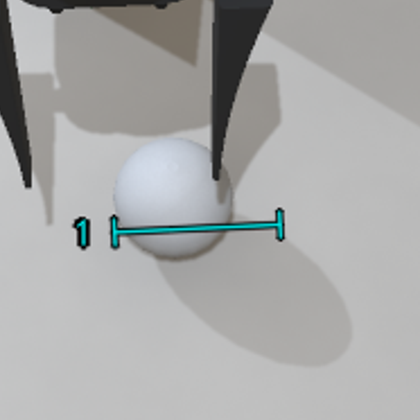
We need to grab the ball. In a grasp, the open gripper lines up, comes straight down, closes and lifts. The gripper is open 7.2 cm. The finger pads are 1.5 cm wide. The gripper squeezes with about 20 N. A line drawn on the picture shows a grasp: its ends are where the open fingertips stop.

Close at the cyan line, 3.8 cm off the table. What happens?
It slips out as the fingers close.
